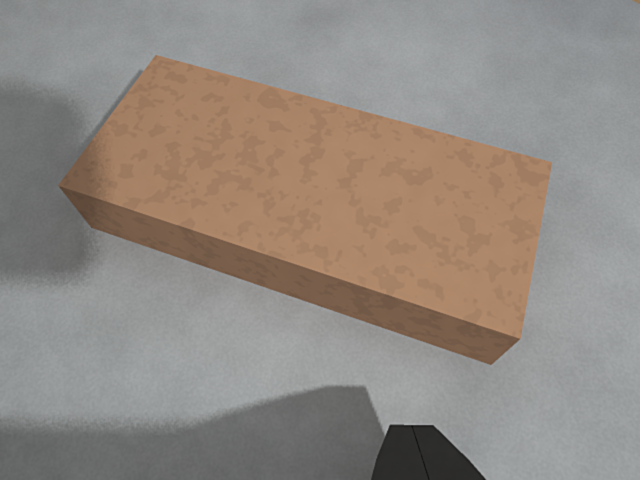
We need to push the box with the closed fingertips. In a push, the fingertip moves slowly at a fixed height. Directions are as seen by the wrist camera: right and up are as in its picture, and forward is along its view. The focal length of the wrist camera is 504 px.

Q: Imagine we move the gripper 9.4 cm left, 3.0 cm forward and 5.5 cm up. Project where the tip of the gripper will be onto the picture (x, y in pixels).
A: [22, 180]

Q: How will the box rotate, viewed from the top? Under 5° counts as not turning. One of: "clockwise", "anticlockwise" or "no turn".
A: no turn
